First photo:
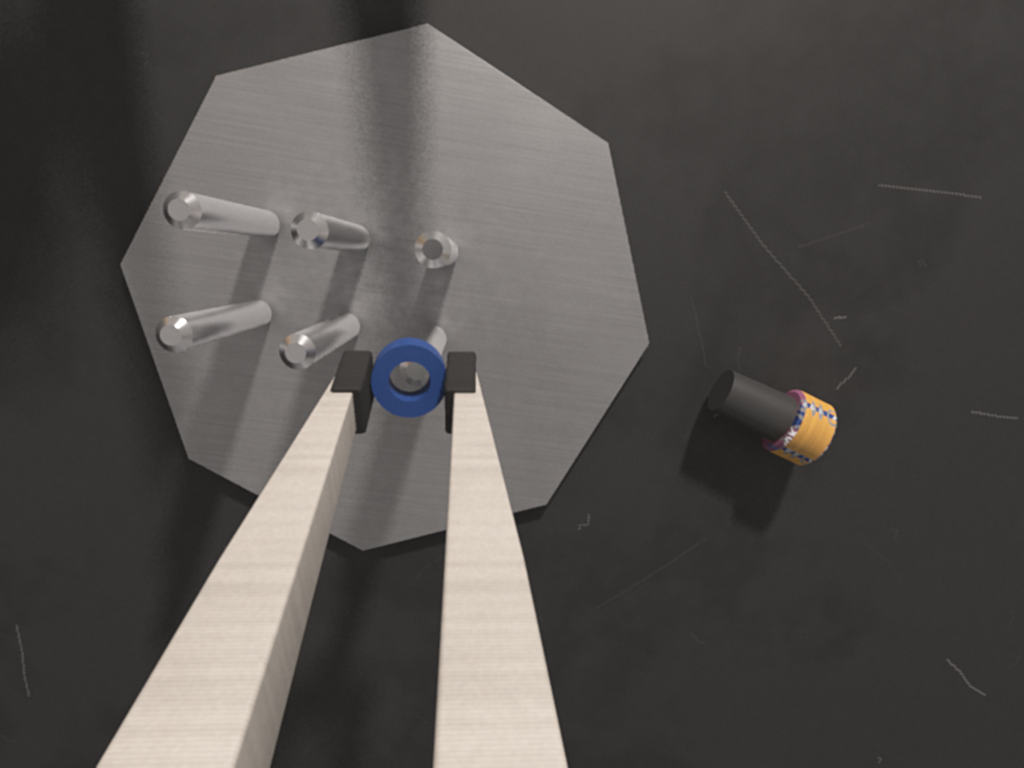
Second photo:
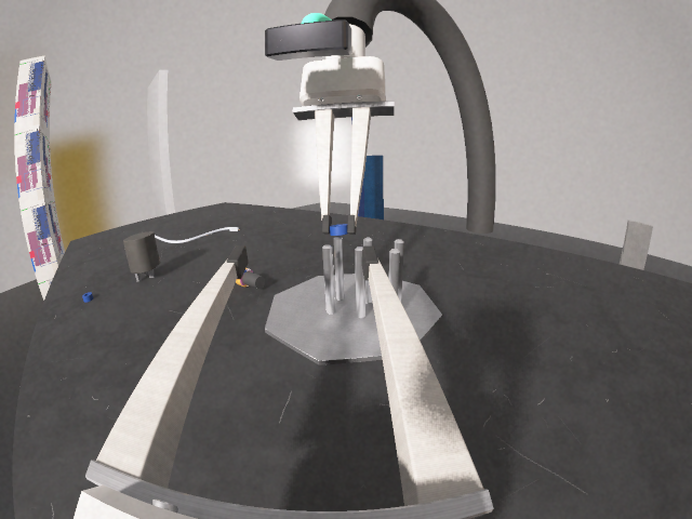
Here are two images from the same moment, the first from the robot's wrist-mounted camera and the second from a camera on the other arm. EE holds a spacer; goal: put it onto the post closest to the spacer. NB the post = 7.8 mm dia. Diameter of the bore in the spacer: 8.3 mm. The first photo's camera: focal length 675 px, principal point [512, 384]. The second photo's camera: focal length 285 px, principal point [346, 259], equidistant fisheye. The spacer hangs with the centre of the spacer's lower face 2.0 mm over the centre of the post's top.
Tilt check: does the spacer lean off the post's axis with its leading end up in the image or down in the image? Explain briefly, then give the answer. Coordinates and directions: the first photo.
Leading end at [409, 372]
10 mm back along its center line: [409, 385]
If it were straight, that would be at [404, 380]
The difference has a component of 4.4 px down in the image
At about 4.98 px/mm, that's 4.4 / 4.98 = 0.9 mm
Its tail end leans asin(0.9 / 10) = 5° that way, so its leading end points up in the image
Answer: Up
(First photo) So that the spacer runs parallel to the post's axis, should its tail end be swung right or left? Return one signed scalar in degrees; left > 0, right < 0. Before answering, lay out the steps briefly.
Leading end at [409, 372]
10 mm back along its center line: [409, 385]
If it were straight, that would be at [404, 380]
The difference has a component of 4.7 px right
At about 5.09 px/mm, that's 4.7 / 5.09 = 0.9 mm
Its tail end leans asin(0.9 / 10) = 5° that way, so its leading end points left
Answer: 5
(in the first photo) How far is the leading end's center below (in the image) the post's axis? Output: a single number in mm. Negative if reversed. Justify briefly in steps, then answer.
Leading end at [409, 372], post at [416, 370]
Gap along the axis ≈ 2.0 mm
Pushed straight on, it lands at [410, 371]
Its miss has a component of 0.8 px down in the image
Scale that way ≈ 4.59 px/mm
Offset = 0.8 / 4.59 = 0.2 mm
Answer: 0.2
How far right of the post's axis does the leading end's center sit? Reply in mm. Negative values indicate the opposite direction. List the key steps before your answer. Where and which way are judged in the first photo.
Leading end at [409, 372], post at [416, 370]
Gap along the axis ≈ 2.0 mm
Pushed straight on, it lands at [410, 371]
Its miss has a component of 6.3 px left
Scale that way ≈ 4.68 px/mm
Offset = 6.3 / 4.68 = 1.3 mm
Answer: -1.3
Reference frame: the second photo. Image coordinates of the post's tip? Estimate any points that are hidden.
[338, 236]
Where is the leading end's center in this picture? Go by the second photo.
[339, 234]
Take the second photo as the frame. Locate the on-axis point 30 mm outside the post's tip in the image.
[336, 201]
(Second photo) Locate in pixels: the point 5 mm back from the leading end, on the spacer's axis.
[338, 228]
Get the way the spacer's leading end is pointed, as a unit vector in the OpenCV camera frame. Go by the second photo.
[0.11, 0.97, 0.24]
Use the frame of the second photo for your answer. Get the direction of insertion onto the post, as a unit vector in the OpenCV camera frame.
[0.03, 0.94, 0.33]
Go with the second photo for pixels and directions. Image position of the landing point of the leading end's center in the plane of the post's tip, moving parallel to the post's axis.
[339, 236]
